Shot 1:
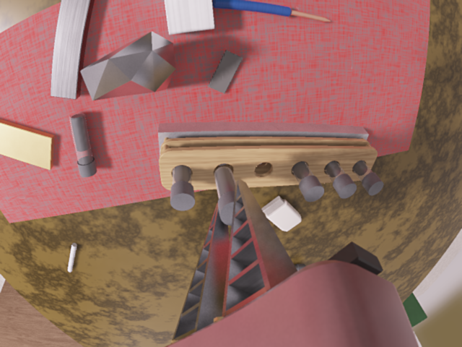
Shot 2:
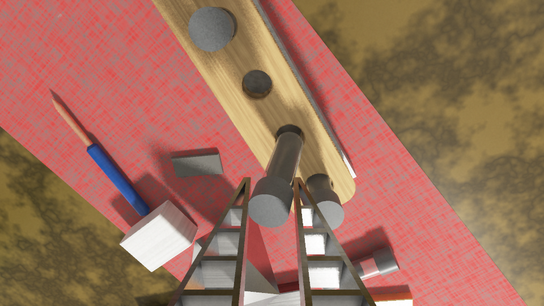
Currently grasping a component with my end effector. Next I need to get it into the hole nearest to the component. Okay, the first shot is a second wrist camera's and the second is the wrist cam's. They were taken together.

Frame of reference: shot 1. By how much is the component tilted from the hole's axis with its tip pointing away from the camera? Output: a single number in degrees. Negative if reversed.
+15

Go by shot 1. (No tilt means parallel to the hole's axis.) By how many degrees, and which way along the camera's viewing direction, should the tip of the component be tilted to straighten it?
15° toward the camera

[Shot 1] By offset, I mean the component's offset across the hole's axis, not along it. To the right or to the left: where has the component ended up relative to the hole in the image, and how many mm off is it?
To the left, 1.0 mm

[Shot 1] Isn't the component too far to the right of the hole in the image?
No
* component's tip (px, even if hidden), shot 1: (223, 174)
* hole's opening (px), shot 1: (223, 171)
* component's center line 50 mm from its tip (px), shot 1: (232, 207)
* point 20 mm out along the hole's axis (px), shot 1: (227, 188)
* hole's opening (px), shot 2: (289, 138)
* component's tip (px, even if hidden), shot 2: (290, 142)
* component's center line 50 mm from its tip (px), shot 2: (271, 200)
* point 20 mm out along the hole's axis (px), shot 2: (291, 152)
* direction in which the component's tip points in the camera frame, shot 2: [0.20, -0.51, 0.84]
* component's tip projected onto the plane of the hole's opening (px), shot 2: (290, 140)
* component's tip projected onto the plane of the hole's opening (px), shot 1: (222, 171)

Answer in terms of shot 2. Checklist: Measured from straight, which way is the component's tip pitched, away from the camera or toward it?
The tip is pitched 8° toward the camera.

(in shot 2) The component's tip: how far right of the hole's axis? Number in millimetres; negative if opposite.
+0.1

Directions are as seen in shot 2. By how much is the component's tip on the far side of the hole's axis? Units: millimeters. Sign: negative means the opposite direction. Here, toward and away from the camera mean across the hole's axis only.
+1.1
